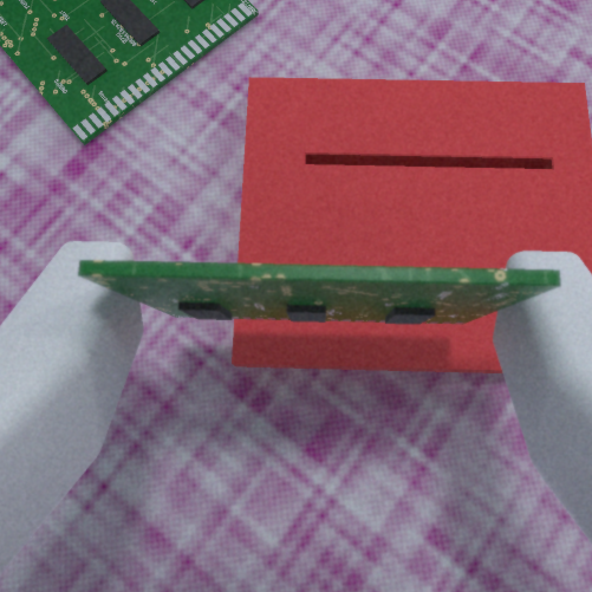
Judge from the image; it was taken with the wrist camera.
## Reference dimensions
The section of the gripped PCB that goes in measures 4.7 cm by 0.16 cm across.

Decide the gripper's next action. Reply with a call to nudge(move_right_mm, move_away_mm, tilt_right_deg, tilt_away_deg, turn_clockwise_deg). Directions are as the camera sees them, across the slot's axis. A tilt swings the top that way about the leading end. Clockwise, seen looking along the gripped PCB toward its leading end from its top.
nudge(10.0, 36.5, -1, 4, 0)
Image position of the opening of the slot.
[428, 161]
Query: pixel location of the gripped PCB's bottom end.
[318, 316]
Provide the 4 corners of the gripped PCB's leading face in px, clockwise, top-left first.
[179, 308], [459, 314], [460, 324], [178, 317]
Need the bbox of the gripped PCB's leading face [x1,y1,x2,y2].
[178, 308, 460, 324]
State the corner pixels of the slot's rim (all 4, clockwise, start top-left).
[305, 153], [551, 158], [552, 168], [305, 163]
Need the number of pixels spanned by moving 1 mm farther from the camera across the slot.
4.8
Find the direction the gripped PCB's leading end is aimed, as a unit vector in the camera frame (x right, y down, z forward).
[0.02, 0.27, 0.96]
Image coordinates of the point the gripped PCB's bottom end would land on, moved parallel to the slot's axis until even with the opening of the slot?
[318, 324]
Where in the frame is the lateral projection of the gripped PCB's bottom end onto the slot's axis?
[437, 140]
